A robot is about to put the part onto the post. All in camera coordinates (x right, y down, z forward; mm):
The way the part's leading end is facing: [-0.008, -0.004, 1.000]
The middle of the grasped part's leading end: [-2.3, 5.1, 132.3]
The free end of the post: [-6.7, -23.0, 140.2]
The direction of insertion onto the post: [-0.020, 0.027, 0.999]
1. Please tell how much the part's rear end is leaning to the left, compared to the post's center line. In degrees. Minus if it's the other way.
1

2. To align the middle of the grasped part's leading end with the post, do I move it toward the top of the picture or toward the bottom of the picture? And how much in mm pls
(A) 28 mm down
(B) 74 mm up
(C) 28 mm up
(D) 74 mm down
C

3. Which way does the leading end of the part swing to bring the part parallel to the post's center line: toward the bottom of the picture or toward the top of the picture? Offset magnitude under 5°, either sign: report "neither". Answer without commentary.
neither

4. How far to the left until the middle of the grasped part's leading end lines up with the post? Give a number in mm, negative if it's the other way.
4
